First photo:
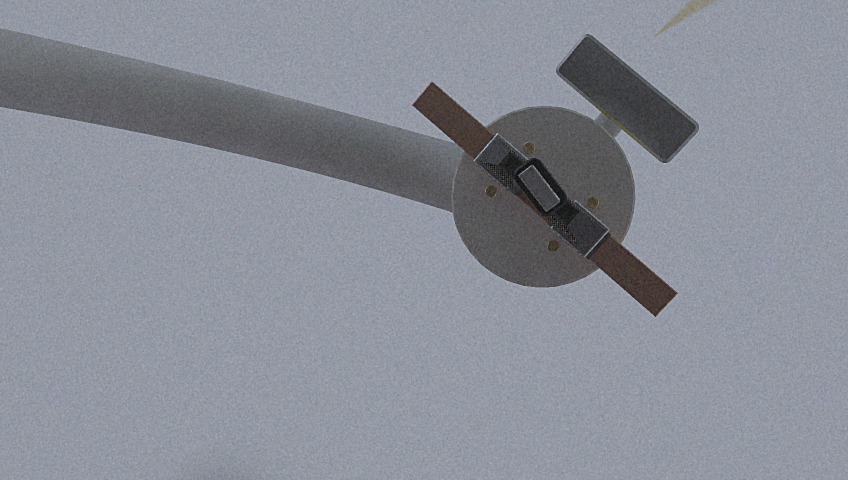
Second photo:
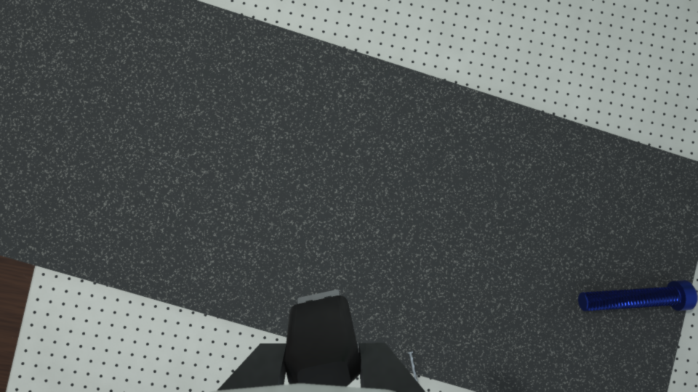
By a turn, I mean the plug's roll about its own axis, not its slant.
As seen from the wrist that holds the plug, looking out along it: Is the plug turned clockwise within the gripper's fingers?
no
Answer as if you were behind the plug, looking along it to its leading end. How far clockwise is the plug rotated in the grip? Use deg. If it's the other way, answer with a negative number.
-11
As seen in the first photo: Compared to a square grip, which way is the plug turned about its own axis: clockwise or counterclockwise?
clockwise
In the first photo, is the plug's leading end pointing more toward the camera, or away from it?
toward
